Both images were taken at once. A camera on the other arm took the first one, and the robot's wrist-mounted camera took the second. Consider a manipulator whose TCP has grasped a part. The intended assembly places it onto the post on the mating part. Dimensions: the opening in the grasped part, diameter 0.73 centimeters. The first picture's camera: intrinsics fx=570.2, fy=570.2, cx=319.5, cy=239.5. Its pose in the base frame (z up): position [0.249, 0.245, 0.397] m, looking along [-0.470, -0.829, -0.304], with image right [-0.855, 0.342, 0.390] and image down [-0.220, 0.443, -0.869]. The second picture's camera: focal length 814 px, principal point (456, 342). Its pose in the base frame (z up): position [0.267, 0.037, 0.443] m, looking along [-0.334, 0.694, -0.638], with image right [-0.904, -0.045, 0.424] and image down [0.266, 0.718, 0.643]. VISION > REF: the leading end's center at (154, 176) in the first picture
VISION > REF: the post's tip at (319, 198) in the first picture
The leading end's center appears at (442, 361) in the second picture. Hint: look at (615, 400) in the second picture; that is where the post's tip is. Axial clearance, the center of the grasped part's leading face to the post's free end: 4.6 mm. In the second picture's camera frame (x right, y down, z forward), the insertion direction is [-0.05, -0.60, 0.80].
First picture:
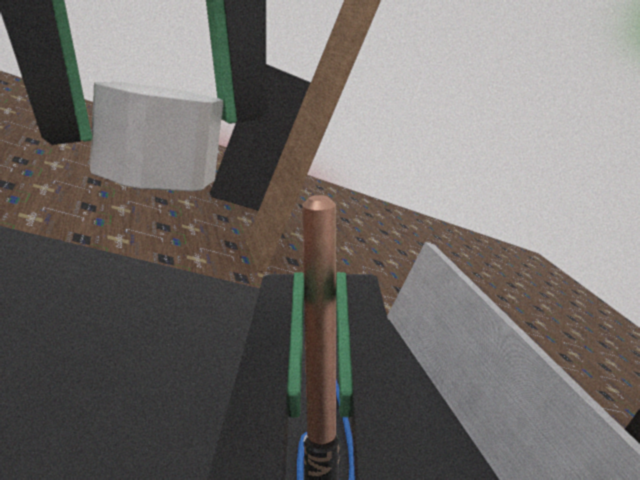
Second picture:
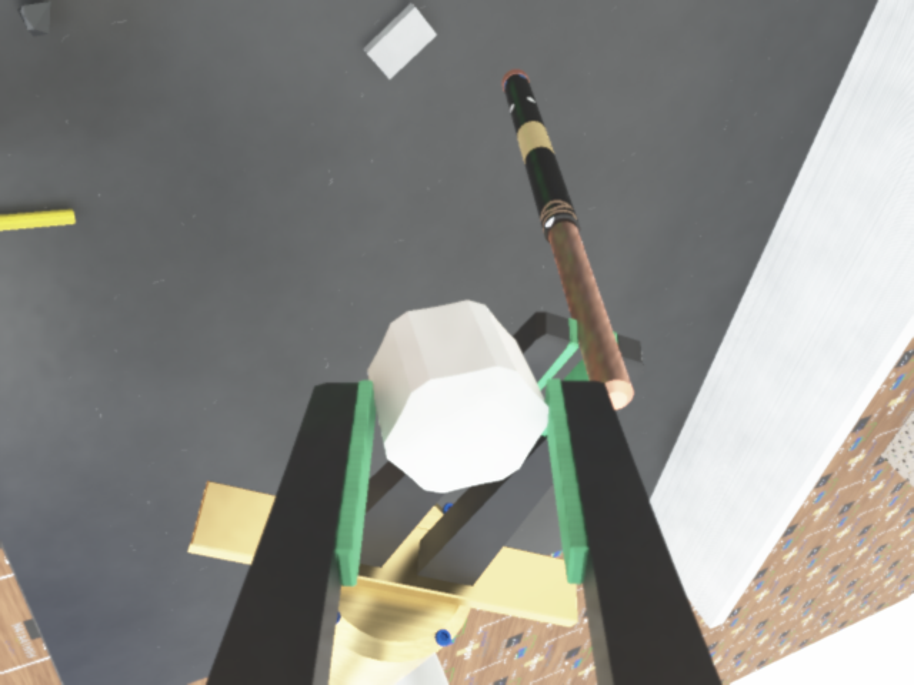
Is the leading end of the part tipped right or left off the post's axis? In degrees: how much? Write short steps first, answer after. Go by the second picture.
Leading end at (442, 361)
10 mm back along its center line: (457, 401)
If it were straight, that would be at (445, 402)
The difference has a component of 11.7 px right
At about 6.54 px/mm, that's 11.7 / 6.54 = 1.8 mm
Its tail end leans asin(1.8 / 10) = 10° that way, so its leading end points left
Answer: Left, 10°
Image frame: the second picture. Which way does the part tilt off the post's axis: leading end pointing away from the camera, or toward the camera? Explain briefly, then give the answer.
Leading end at (442, 361)
10 mm back along its center line: (457, 401)
If it were straight, that would be at (445, 402)
The difference has a component of 1.9 px away from the camera
At about 5.0 px/mm, that's 1.9 / 5.0 = 0.4 mm
Its tail end leans asin(0.4 / 10) = 2° that way, so its leading end points toward the camera
Answer: Toward
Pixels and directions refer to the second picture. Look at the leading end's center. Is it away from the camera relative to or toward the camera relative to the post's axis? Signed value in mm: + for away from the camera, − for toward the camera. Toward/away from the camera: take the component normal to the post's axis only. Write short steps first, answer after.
The second picture: leading end at (442, 361), post at (615, 400)
The first picture: leading end at (154, 176), post at (319, 198)
Let g be the gap along the axis, d the offset away from the second picture's camera, and s the offset to the right in the second picture
s ≈ -27.4 mm
In the second picture it looks -13.8 mm out along the axis: 0.68 g + 0.72 d + 0.1 s = -13.8
In the first picture it looks 4.7 mm out along the axis: 0.96 g - 0.24 d + 0.16 s = 4.7
Solving: g = 4.5 mm, d = -19.7 mm
Answer: -19.7
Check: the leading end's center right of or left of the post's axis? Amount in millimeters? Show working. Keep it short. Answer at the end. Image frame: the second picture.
Leading end at (442, 361), post at (615, 400)
Gap along the axis ≈ 4.6 mm
Pushed straight on, it lands at (441, 344)
Its miss has a component of 159.6 px left
Scale that way ≈ 5.83 px/mm
Offset = 159.6 / 5.83 = 27.4 mm
Answer: Left, 27.4 mm
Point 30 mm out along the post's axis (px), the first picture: (317, 44)
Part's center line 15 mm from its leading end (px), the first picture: (160, 102)
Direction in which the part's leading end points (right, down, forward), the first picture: [-0.16, 0.95, 0.28]
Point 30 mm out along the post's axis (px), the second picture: (657, 533)
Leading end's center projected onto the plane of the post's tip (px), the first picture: (156, 198)
